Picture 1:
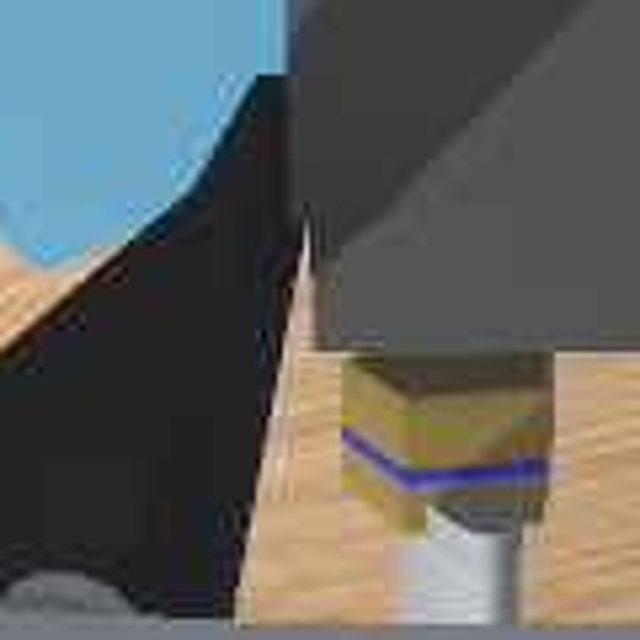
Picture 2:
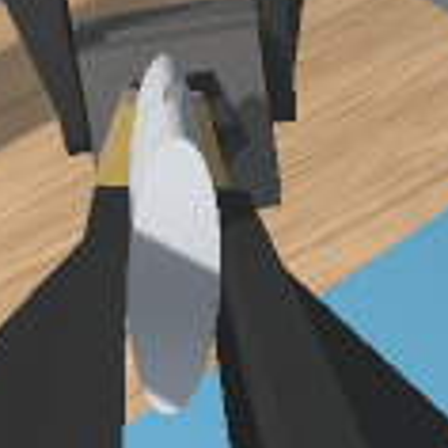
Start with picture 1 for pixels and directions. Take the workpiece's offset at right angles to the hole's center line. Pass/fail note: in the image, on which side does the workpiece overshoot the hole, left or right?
Left

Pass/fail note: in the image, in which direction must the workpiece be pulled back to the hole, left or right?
Right

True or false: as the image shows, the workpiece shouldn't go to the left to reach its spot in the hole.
True
